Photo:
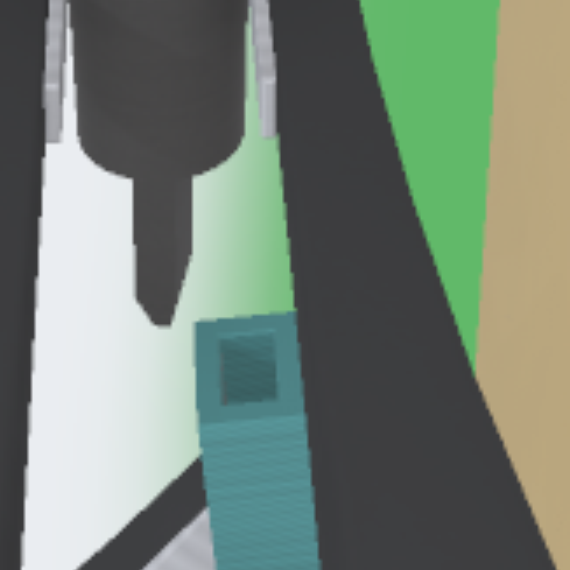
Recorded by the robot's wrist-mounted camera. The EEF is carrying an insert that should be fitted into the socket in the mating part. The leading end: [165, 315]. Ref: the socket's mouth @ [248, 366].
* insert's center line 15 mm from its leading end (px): [161, 156]
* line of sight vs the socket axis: 50°
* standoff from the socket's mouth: 1 mm
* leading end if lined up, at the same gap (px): [246, 354]
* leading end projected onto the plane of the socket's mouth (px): [166, 327]
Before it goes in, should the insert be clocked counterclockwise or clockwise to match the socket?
counterclockwise
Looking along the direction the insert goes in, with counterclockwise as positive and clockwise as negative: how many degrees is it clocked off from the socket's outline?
-12°
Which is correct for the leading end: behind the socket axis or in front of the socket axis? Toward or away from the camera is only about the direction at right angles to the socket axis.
behind
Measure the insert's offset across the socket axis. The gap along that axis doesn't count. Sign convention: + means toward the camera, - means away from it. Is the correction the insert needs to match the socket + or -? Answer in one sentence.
The correction is +.
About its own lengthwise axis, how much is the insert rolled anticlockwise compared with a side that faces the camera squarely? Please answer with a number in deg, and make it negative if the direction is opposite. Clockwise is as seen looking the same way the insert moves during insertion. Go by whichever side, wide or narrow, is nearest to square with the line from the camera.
-12
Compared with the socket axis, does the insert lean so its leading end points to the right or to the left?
left
